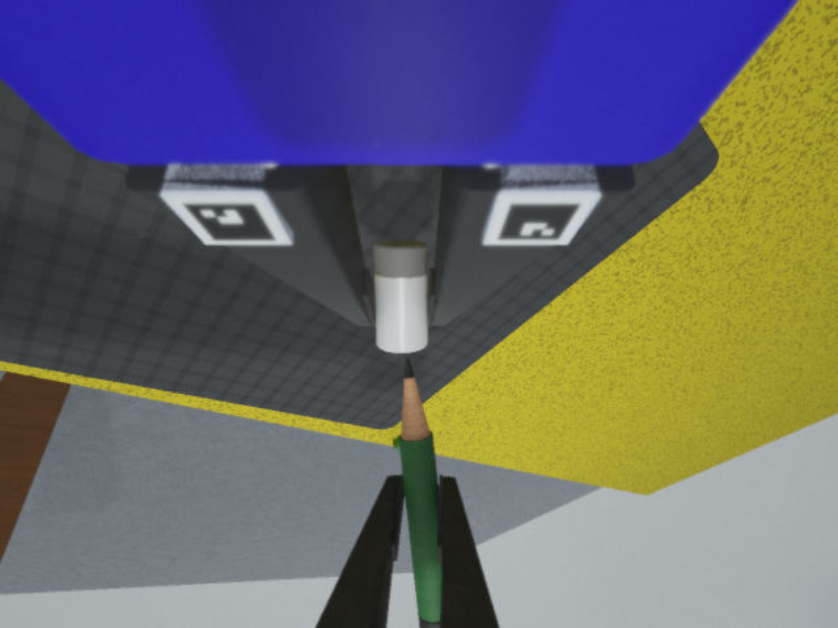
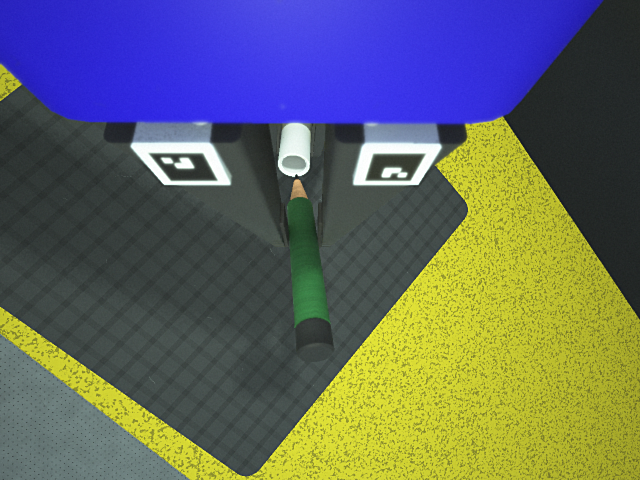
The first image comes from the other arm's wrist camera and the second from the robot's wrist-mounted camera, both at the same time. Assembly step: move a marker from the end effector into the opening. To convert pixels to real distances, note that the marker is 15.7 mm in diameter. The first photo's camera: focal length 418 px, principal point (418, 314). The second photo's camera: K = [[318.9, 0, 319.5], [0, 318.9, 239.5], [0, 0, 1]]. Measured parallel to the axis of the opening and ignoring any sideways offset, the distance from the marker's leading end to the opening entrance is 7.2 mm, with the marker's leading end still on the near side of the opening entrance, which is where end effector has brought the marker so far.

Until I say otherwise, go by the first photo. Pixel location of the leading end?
(407, 358)
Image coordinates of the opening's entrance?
(401, 343)
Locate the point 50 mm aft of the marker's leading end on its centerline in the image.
(419, 467)
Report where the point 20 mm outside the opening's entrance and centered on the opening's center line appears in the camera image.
(402, 385)
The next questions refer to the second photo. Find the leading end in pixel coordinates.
(296, 174)
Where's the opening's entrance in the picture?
(293, 165)
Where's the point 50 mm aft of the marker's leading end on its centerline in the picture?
(301, 223)
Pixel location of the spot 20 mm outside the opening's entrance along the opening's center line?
(292, 187)
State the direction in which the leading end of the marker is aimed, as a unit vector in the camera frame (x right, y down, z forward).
[-0.11, -0.71, 0.70]
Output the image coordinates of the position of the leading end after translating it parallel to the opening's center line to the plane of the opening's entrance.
(296, 167)
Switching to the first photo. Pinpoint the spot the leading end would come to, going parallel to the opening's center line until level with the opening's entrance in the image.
(407, 342)
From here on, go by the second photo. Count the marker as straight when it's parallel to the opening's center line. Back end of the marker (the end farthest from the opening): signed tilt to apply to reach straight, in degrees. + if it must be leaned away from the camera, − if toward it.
13.7°
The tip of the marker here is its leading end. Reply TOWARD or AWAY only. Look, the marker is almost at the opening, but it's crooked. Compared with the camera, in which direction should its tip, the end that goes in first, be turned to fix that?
TOWARD
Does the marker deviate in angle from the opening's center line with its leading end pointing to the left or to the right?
left
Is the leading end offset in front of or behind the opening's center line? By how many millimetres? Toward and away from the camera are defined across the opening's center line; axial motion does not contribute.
behind, 1 mm
